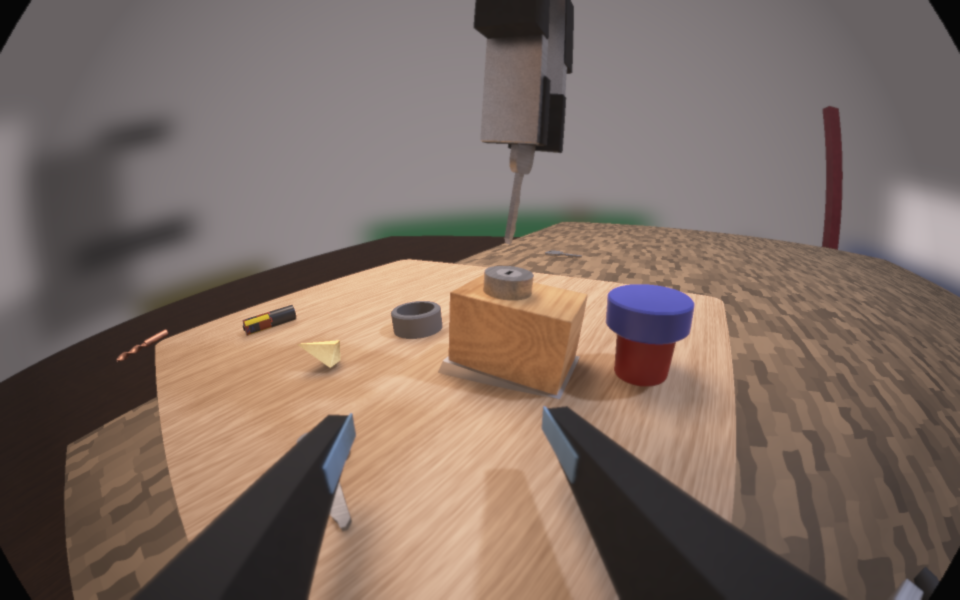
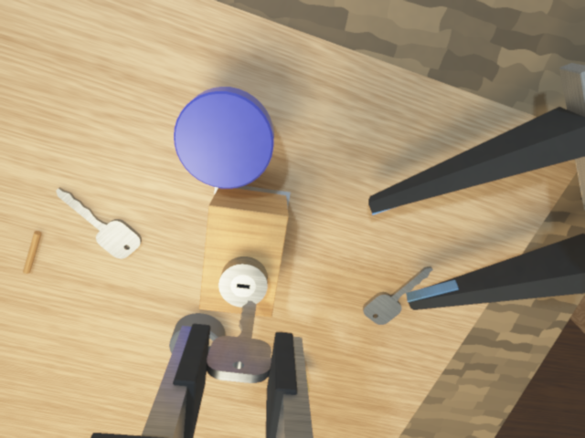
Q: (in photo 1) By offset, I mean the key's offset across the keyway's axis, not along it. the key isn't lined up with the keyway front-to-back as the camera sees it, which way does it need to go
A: back, away from the camera

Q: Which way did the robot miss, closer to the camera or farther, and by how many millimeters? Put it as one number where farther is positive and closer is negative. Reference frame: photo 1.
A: -3.9 mm

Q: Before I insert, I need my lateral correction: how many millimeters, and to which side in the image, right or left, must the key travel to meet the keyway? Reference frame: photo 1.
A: 1.5 mm, right

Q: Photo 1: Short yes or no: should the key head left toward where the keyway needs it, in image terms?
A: No

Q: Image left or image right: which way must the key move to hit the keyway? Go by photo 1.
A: Image right

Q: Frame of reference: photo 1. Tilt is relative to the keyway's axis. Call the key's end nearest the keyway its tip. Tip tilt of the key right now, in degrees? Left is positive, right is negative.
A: +5°

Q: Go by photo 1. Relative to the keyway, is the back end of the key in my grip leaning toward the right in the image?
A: Yes
